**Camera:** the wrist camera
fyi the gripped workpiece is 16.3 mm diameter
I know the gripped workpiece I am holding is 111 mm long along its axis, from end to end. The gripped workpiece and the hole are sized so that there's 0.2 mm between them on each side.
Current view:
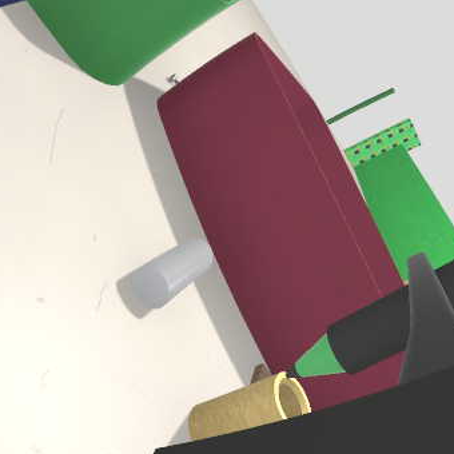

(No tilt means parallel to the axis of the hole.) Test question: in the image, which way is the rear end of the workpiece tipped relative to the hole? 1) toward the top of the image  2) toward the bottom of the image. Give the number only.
1
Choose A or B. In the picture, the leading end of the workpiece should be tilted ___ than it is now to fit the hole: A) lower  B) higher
B
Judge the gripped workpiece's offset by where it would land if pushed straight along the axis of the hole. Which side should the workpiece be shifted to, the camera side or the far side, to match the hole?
The far side, 20.9 mm.
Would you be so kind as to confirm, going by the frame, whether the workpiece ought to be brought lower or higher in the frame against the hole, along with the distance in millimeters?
Lower, 9.6 mm
